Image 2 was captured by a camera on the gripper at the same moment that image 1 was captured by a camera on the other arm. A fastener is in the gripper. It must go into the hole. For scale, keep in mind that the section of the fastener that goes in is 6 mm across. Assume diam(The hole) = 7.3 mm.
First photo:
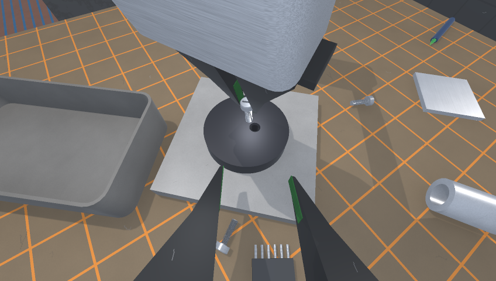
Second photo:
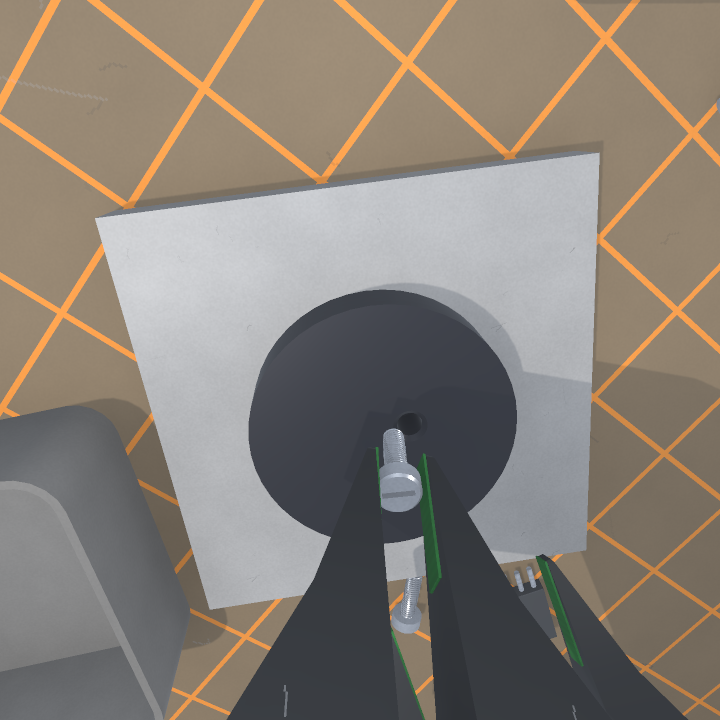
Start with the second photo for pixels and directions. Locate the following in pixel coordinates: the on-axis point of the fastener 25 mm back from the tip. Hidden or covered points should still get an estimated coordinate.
(398, 494)

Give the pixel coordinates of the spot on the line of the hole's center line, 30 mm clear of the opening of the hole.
(429, 485)

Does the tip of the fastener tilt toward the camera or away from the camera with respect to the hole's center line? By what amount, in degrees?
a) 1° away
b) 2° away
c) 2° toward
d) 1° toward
c

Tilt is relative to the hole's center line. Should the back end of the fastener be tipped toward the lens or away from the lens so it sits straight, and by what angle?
Toward the lens, 2°

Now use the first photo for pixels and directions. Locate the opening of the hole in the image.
(254, 127)

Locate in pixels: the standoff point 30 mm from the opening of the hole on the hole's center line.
(256, 105)

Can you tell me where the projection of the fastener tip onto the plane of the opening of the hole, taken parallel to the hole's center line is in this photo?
(248, 124)

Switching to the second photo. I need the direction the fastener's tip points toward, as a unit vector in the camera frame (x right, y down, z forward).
[-0.01, -0.42, 0.91]

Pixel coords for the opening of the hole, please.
(410, 426)

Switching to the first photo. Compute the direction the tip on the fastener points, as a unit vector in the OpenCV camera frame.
[0.07, 0.47, 0.88]

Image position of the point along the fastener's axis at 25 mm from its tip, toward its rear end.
(247, 102)

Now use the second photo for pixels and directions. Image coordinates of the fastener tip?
(393, 437)

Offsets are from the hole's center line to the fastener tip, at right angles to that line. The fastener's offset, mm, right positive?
-5 mm

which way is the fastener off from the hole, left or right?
left

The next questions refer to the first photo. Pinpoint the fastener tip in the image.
(249, 120)

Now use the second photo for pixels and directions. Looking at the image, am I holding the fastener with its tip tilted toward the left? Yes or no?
No

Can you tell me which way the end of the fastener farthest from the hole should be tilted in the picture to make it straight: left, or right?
Right

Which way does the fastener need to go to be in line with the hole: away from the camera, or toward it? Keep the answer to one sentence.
It needs to go away from the camera.

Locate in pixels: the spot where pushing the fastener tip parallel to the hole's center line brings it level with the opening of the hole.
(390, 424)
